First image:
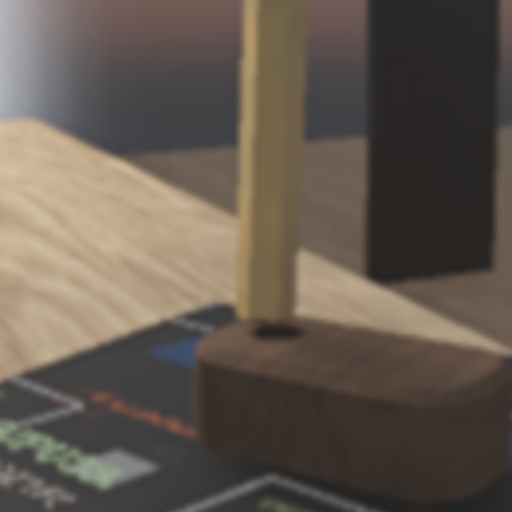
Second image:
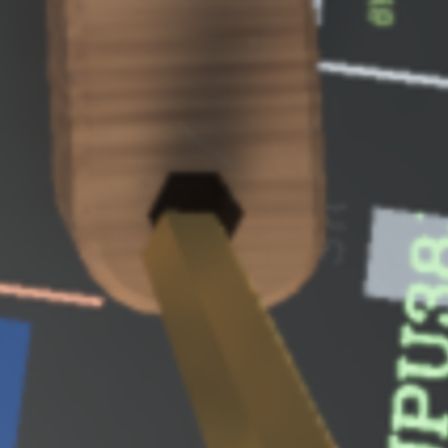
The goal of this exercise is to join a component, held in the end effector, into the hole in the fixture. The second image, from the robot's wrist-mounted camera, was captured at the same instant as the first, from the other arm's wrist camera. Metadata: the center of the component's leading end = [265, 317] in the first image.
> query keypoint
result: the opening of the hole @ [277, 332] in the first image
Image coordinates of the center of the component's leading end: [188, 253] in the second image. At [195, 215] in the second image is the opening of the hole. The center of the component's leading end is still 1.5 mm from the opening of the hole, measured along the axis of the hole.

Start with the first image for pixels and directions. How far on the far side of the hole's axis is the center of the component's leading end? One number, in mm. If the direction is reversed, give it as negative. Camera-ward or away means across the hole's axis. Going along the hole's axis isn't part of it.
2.7
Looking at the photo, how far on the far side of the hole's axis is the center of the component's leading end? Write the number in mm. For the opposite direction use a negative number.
2.7
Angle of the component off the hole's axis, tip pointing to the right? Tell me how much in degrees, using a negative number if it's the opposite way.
-2.3
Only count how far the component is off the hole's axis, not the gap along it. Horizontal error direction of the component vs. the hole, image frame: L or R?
L
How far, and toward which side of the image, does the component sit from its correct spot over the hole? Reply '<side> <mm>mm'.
left 1.9mm
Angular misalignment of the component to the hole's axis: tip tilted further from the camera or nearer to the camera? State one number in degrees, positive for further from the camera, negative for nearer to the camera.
-4.0
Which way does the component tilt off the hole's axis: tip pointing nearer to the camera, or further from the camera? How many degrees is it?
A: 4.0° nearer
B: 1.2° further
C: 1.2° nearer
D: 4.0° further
A
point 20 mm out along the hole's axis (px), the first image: [277, 201]
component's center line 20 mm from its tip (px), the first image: [269, 187]
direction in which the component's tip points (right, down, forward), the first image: [-0.03, 0.99, 0.15]
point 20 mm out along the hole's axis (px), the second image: [254, 297]
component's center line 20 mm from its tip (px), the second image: [227, 344]
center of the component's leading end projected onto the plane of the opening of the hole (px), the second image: [184, 247]
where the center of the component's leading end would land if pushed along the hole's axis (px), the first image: [265, 327]
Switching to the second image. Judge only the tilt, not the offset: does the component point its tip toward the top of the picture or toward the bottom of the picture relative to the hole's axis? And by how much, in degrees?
up, 0.5°
